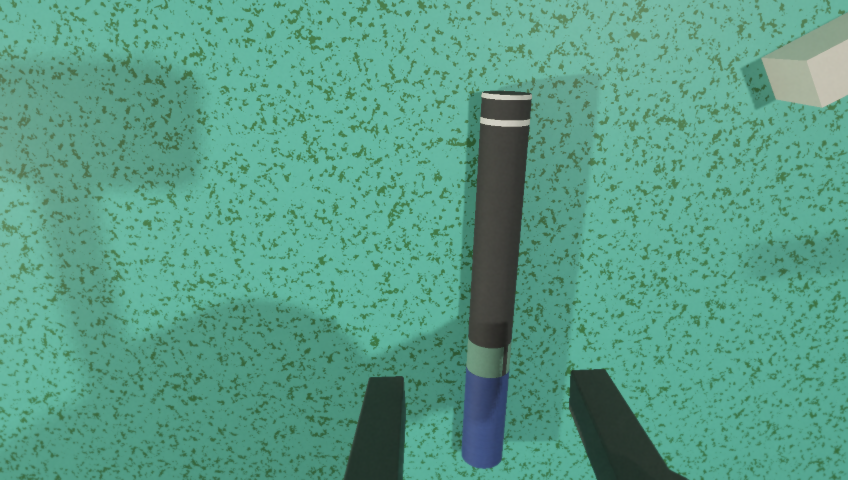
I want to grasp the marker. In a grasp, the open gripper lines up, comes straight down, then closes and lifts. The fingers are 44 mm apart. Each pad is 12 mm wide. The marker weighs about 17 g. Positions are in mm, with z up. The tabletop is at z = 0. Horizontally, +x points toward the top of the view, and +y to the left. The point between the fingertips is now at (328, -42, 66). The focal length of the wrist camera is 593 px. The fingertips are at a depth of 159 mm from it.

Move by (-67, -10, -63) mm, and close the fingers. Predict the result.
It's held firmly, and lifts cleanly.

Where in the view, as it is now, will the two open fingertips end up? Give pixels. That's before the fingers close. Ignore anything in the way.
(436, 449) and (545, 445)

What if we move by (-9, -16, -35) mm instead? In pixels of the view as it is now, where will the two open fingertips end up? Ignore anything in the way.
(458, 358) and (592, 353)

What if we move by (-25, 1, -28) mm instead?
(405, 412) and (540, 408)

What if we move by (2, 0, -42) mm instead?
(408, 320) and (540, 315)
